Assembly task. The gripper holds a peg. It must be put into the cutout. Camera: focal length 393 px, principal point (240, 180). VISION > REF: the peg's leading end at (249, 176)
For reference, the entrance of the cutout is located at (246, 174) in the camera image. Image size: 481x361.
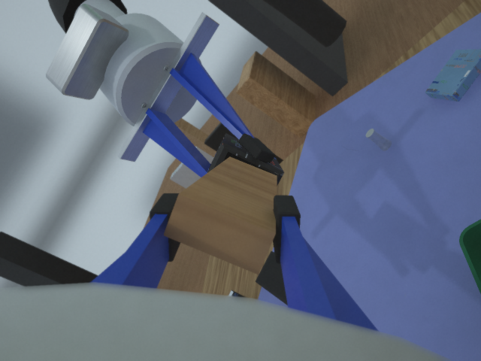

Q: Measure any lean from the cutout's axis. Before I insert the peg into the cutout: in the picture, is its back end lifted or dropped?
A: Lifted
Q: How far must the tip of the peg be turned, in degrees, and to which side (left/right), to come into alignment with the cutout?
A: 6 degrees, left
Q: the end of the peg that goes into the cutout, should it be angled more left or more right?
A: left
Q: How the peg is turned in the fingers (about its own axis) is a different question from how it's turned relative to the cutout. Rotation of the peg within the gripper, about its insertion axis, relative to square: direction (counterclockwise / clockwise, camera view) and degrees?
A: clockwise, 21°
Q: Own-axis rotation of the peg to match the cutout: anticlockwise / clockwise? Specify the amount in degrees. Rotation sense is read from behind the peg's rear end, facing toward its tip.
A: 5 deg clockwise
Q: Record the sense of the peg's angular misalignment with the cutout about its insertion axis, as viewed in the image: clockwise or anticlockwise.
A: anticlockwise
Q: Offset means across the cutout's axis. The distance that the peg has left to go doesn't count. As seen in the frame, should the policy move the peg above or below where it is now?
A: Below
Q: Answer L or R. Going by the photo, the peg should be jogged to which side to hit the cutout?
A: L
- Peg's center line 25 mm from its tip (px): (245, 183)
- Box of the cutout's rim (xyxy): [216, 151, 275, 197]
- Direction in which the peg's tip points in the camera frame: [0.09, -0.15, 0.98]
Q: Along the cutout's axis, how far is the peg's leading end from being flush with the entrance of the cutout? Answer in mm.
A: Can't tell exactly when looking along the axis: probably 4 to 29 mm. A look from the side would settle it.
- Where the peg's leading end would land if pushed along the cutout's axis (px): (248, 172)
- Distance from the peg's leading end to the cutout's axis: 2 mm
